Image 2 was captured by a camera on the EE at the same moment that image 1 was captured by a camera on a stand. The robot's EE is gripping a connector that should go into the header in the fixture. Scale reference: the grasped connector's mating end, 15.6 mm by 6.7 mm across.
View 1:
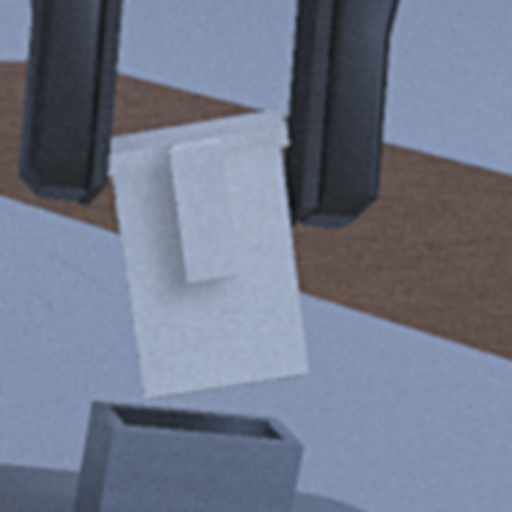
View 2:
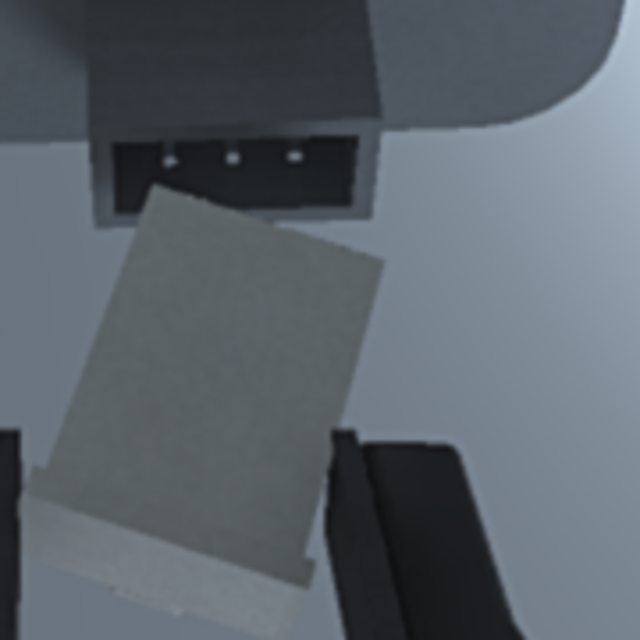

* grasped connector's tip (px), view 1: (224, 378)
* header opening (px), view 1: (196, 422)
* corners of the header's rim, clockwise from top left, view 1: (108, 405), (266, 420), (286, 440), (124, 425)
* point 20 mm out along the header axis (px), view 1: (232, 226)
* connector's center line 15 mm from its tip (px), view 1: (204, 232)
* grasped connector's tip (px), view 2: (259, 249)
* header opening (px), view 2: (233, 175)
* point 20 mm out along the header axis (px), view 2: (251, 425)
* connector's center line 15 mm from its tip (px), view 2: (199, 433)
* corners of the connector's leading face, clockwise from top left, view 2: (154, 181), (386, 256), (361, 315), (139, 243)
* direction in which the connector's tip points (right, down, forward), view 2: [0.30, -0.76, 0.58]
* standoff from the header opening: 5.1 mm
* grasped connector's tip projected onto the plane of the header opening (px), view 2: (255, 190)
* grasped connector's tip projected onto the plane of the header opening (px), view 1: (214, 428)
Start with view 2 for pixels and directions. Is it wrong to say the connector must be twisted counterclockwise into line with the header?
No
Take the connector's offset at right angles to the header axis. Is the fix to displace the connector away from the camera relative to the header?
No
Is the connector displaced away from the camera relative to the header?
Yes
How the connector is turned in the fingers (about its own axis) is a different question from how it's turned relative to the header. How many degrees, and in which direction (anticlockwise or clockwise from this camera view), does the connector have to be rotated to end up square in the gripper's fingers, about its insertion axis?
7°, anticlockwise
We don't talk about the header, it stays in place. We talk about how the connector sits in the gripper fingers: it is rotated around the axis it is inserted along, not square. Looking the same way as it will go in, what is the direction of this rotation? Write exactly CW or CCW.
CW
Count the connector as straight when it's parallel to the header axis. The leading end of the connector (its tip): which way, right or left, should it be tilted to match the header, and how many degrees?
Left, 18°
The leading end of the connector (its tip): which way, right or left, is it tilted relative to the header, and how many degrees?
Right, 18°
